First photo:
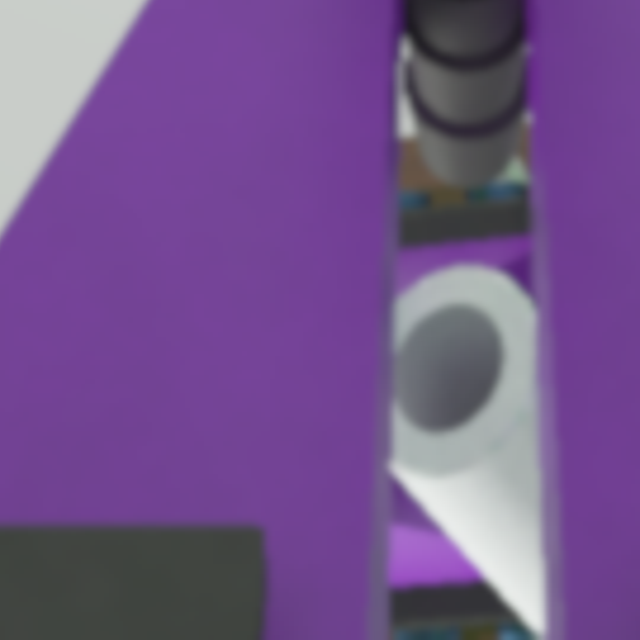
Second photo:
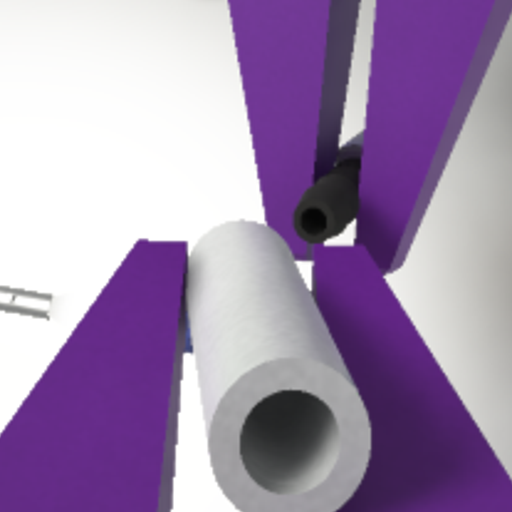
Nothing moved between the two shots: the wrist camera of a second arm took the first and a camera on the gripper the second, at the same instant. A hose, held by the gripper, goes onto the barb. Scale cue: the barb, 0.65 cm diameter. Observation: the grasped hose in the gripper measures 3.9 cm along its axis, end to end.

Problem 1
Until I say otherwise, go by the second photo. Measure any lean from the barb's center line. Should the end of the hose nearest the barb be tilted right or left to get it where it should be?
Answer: right
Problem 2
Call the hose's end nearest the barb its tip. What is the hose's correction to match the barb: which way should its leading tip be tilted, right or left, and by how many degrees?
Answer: Right, 22.5 degrees
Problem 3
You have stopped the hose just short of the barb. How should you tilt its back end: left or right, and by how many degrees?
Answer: Left, 22.5°
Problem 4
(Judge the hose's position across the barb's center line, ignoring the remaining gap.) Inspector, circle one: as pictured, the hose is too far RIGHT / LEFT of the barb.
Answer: Left
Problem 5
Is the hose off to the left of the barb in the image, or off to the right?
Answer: It's off to the left.
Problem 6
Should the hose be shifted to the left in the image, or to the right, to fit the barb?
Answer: It should be shifted to the right.
